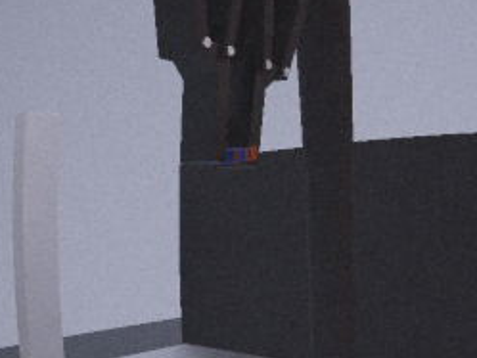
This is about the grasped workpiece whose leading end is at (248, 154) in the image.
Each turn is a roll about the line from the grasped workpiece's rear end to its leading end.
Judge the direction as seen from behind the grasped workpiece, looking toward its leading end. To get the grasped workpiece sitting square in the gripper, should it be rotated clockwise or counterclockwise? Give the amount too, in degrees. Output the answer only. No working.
14.1° counterclockwise
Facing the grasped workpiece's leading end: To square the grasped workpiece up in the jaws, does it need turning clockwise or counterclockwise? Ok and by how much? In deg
14.1° clockwise
